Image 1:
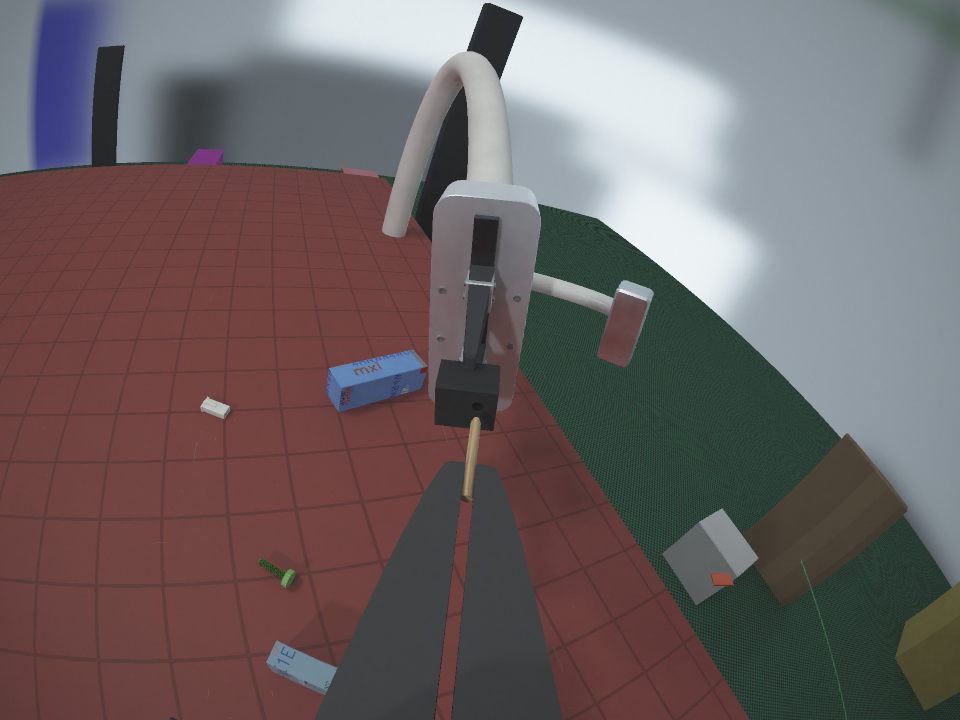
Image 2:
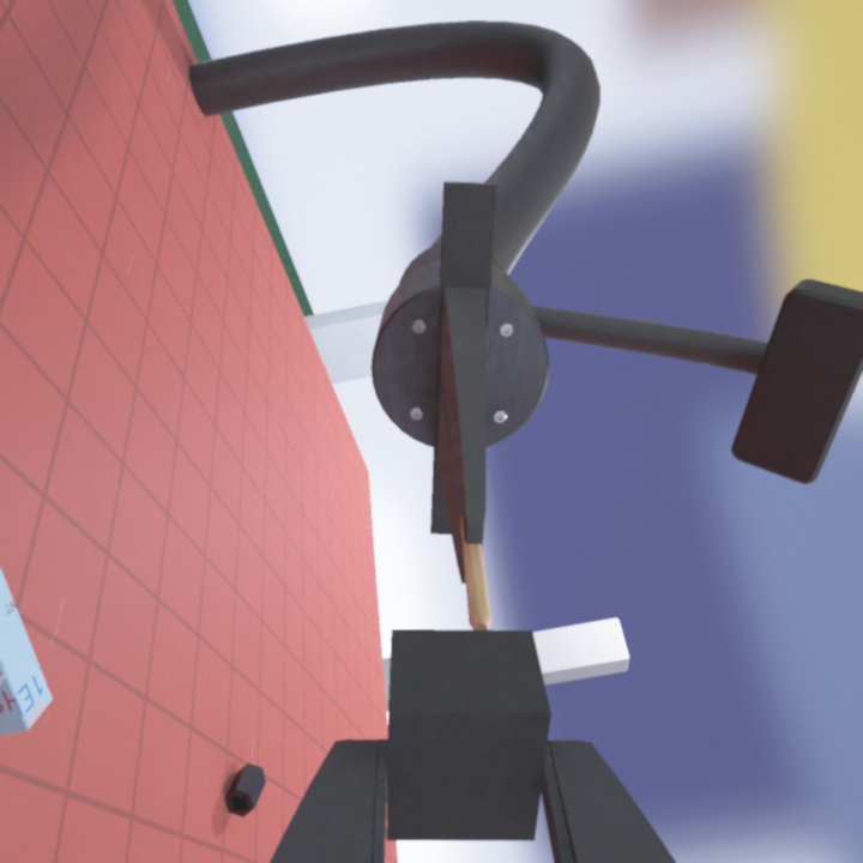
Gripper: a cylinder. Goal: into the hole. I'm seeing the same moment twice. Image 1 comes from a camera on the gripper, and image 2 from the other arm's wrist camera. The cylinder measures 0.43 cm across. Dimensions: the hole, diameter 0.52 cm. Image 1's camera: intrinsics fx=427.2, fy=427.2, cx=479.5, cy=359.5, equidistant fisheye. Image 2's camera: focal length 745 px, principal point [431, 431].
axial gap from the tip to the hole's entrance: 10 mm
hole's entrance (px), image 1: [477, 406]
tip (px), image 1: [476, 419]
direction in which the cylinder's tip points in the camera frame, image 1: [0.07, -0.56, 0.82]
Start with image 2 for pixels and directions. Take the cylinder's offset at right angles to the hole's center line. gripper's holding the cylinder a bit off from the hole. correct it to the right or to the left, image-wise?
to the left
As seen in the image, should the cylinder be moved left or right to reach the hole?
Left
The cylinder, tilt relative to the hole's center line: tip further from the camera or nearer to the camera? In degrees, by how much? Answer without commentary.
nearer, 1 degree
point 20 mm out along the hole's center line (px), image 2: [467, 596]
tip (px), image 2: [480, 629]
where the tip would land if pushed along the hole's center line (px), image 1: [477, 403]
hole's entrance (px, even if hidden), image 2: [475, 664]
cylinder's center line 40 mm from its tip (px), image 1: [467, 493]
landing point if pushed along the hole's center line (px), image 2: [485, 665]
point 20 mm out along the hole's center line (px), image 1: [474, 439]
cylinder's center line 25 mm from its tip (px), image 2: [473, 556]
